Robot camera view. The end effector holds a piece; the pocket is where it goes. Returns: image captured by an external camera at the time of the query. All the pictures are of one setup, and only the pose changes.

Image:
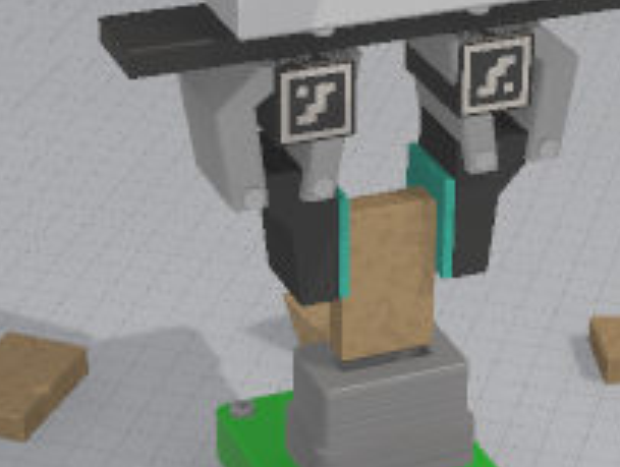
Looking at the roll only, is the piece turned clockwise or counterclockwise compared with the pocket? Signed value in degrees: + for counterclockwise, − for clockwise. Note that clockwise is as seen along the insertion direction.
0.0
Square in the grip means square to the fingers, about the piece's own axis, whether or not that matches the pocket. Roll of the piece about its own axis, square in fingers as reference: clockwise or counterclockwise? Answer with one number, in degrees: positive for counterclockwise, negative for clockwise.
0.0
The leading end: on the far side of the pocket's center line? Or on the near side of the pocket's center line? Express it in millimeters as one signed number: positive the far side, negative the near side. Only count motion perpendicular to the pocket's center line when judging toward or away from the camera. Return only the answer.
0.0

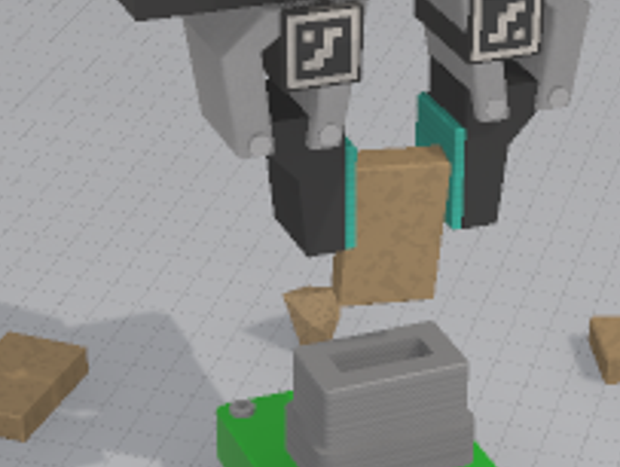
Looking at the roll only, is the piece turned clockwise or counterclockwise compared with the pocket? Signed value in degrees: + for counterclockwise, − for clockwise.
-7.7
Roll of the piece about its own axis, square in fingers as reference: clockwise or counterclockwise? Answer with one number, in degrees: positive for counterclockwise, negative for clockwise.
-7.8
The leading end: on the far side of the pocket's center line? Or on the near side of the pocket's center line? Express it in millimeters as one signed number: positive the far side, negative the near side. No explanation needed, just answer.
4.7

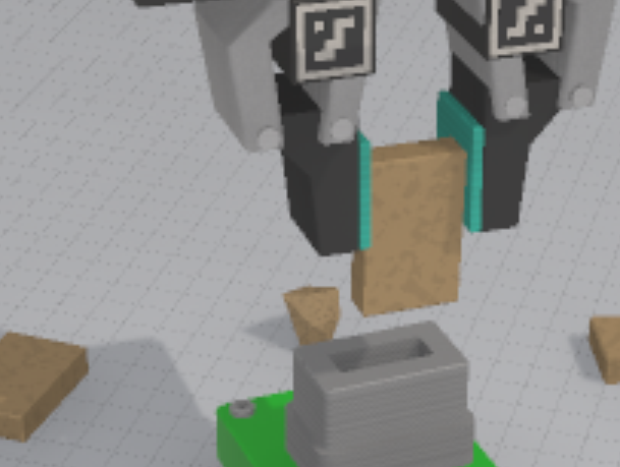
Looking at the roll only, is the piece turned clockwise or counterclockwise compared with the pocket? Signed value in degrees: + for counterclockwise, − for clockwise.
-2.3
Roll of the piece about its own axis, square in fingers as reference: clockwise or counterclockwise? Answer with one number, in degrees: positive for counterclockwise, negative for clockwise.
0.8
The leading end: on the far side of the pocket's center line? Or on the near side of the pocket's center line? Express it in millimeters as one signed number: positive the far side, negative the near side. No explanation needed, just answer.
-11.0

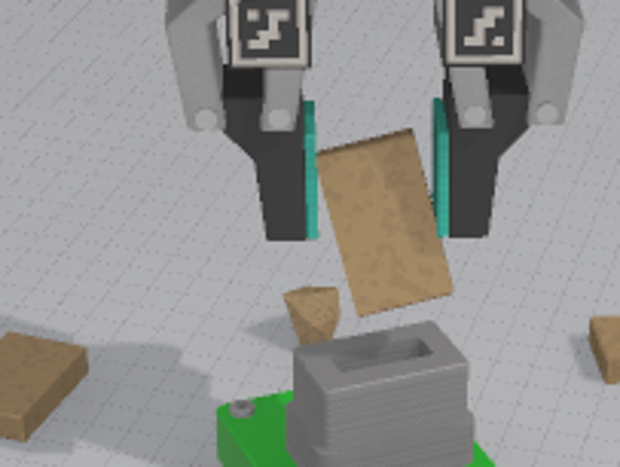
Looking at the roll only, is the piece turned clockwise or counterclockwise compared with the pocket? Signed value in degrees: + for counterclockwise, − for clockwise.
-20.6
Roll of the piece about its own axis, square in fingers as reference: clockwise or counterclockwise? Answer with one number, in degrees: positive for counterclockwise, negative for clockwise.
-1.5
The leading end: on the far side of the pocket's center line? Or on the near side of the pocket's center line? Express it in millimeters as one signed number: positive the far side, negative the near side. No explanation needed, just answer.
-1.6

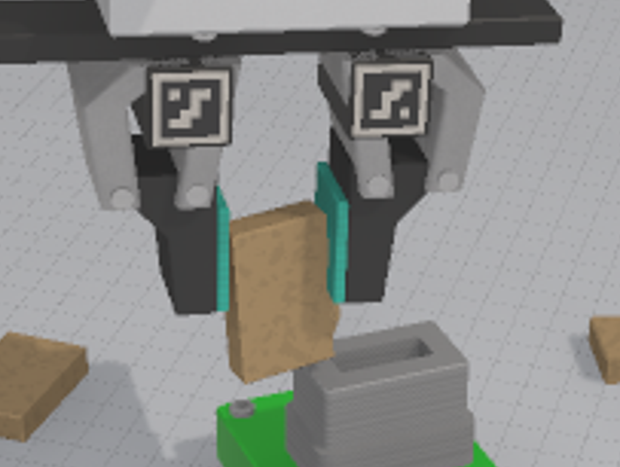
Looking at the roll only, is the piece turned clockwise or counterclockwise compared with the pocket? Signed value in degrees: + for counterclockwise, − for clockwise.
5.1
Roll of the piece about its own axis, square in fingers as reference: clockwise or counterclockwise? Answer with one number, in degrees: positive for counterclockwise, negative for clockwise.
14.0
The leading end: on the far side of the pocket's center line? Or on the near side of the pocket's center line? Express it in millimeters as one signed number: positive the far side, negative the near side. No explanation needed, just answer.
-9.5

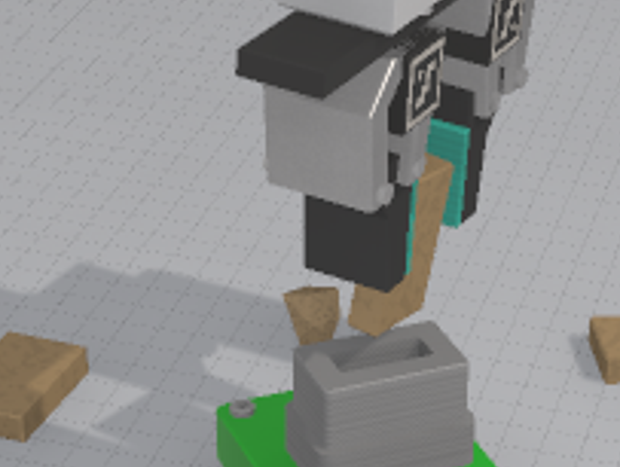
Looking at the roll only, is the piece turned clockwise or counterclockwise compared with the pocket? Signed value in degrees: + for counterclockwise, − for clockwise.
37.3
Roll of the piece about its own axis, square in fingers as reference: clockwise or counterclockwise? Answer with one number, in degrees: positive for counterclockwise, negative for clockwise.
-3.6
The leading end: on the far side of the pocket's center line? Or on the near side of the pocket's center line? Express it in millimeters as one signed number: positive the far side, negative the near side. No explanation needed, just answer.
5.0
